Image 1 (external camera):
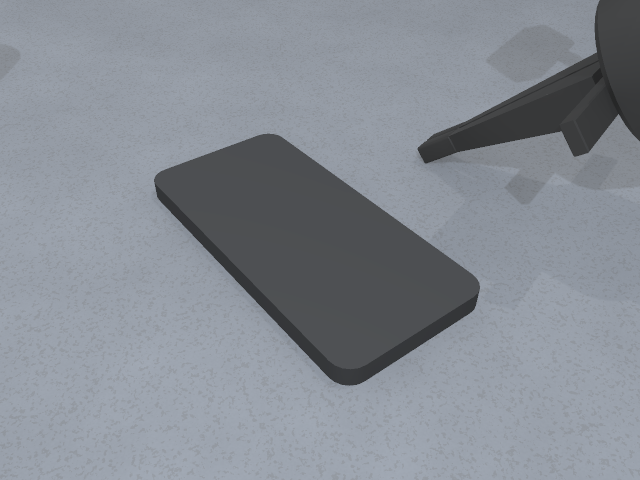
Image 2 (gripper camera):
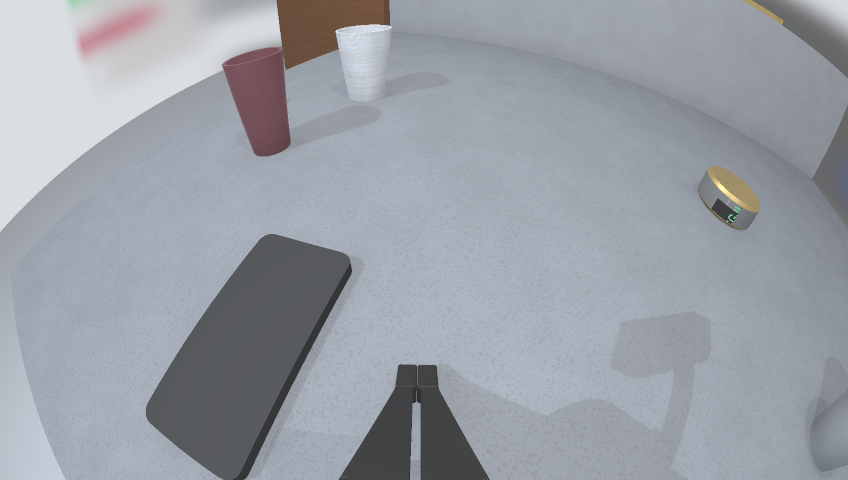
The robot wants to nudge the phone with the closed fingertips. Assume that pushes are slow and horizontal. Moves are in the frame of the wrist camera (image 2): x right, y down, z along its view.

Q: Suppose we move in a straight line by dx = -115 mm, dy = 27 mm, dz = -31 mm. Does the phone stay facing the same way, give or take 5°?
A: No.

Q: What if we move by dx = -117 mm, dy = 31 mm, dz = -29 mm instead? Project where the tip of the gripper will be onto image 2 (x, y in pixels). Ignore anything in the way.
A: (200, 423)

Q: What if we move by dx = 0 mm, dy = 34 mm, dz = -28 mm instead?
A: (416, 457)

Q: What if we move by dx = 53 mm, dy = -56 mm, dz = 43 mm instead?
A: (502, 258)

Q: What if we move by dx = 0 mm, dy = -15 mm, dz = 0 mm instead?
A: (417, 344)
